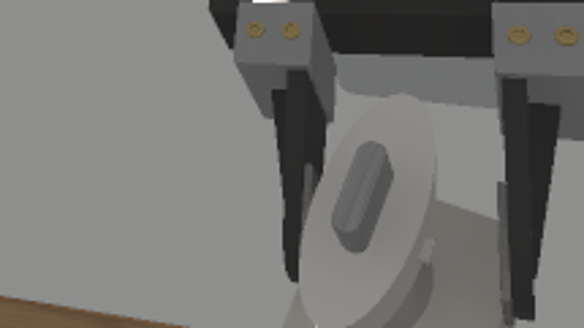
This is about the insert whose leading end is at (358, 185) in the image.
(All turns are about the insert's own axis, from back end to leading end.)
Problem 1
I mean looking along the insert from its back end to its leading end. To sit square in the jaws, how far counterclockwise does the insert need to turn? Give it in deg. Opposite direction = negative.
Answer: -16
